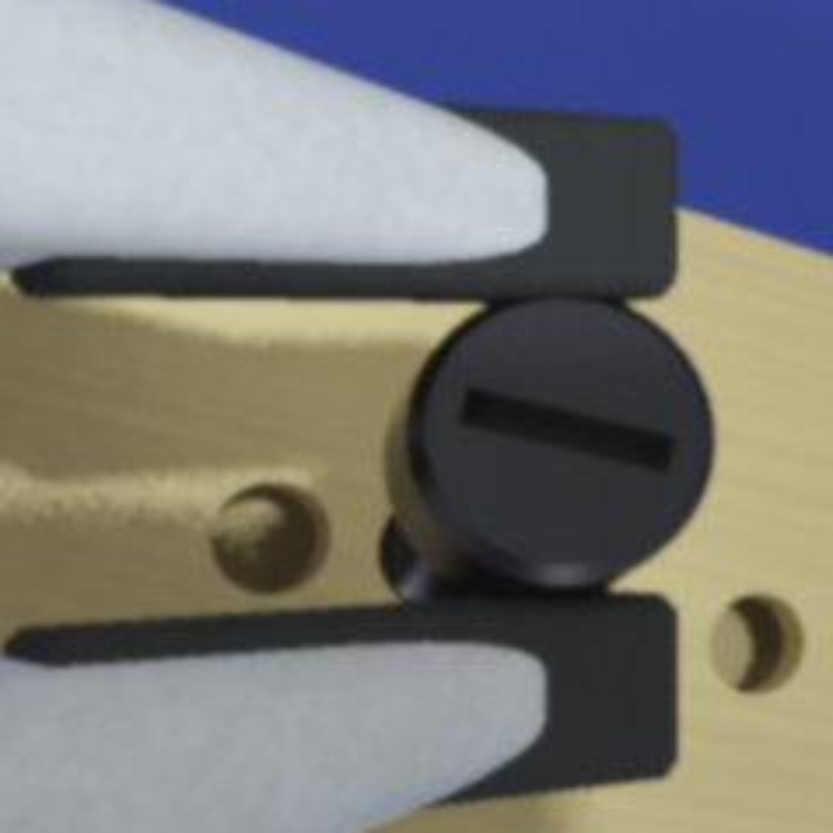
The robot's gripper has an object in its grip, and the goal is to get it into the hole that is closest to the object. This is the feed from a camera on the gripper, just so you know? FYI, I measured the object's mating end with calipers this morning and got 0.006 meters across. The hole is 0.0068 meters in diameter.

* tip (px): (443, 552)
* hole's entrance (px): (271, 537)
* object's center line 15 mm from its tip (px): (514, 483)
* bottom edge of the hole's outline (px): (267, 595)
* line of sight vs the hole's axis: 15°
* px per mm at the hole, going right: 17.7

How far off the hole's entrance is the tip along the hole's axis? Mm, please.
Can't tell exactly when looking along the axis: about 35 to 52 mm. A look from the side would settle it.
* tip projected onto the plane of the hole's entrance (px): (202, 579)

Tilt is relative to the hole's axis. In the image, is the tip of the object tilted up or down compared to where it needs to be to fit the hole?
down

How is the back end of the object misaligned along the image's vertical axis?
Tilted up

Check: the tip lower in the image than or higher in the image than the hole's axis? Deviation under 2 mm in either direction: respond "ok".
lower

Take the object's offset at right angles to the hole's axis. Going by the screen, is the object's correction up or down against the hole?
The correction is up on the screen.

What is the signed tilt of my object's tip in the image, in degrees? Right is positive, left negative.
8°

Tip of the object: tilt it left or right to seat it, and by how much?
Left by 8°
